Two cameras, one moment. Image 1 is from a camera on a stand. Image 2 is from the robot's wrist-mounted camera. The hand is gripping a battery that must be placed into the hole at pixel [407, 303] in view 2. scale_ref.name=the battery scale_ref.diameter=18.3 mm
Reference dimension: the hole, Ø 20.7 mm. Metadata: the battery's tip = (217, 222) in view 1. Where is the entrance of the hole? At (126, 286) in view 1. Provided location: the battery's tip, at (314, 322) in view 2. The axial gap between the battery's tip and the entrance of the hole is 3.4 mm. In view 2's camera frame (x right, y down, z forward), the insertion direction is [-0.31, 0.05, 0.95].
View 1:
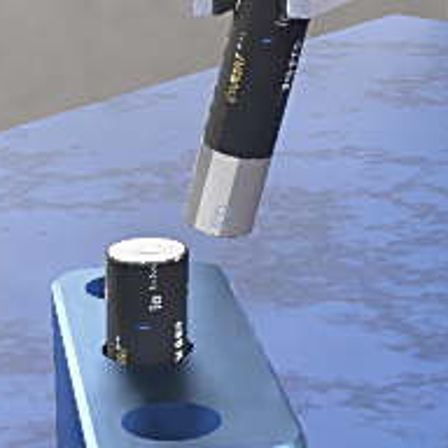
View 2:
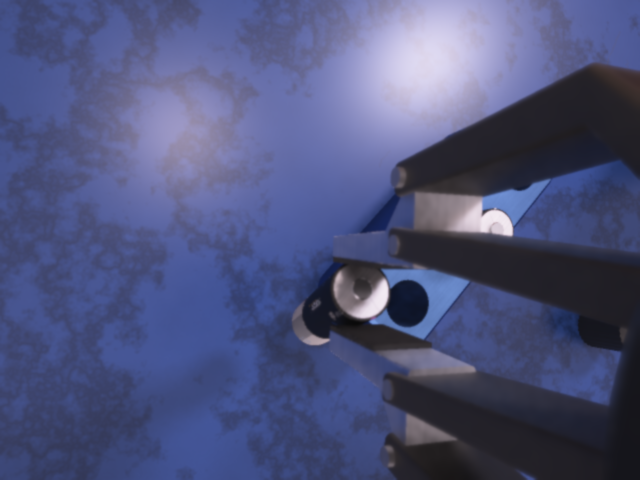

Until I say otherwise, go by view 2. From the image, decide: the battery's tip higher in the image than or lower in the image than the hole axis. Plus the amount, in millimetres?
Lower, 15.4 mm
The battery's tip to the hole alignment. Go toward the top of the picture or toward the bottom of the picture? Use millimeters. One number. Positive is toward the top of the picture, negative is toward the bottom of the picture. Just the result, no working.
15.4
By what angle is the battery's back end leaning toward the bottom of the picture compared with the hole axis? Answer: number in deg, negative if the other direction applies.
-13
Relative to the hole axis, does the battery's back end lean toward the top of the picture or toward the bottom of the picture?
Up
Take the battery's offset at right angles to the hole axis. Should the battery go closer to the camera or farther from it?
Farther
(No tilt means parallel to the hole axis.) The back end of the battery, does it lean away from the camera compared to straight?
No
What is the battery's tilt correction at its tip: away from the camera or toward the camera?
The tip needs 7° toward the camera.
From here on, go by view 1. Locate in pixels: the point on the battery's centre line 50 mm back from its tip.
(267, 31)
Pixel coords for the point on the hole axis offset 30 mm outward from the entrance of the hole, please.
(125, 164)
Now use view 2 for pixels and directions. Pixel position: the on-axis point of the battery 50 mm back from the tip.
(347, 299)
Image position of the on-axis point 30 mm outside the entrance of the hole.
(443, 308)
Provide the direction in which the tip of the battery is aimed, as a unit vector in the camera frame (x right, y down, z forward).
[-0.23, 0.29, 0.93]
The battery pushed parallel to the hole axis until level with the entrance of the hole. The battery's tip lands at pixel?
(311, 321)
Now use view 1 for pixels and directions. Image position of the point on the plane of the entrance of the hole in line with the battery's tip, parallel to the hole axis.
(217, 235)
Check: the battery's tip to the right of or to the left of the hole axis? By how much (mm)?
Right, 22.5 mm
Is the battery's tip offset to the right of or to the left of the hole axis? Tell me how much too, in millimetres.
Right, 22.5 mm
